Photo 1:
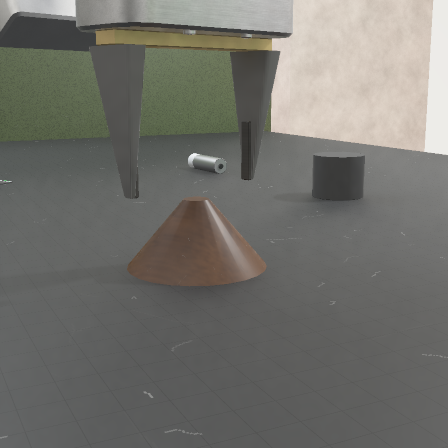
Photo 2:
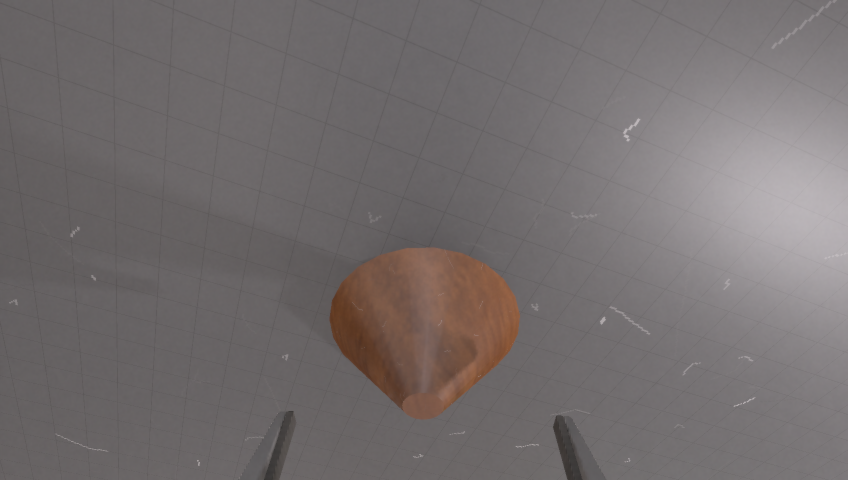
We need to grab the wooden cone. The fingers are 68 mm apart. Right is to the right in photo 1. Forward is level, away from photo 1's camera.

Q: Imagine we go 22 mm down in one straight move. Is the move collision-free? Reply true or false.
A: true
